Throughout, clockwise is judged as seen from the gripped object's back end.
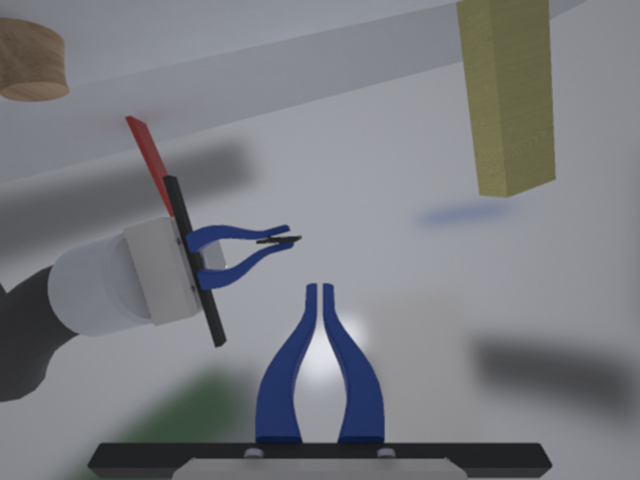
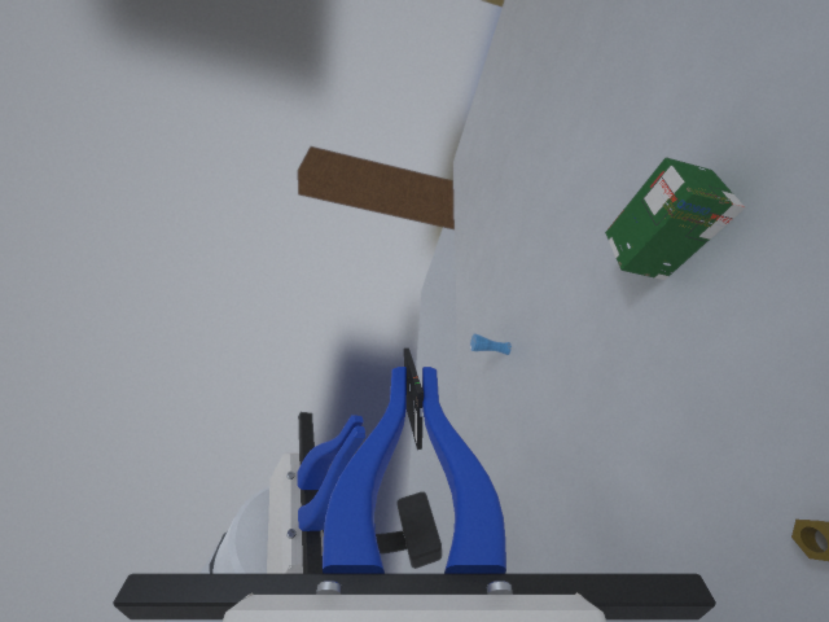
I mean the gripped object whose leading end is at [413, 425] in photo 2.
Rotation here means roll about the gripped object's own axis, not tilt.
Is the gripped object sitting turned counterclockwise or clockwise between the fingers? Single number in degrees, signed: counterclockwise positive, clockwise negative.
12.7
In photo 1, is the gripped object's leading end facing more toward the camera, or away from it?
Toward
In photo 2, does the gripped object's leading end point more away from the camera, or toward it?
Away
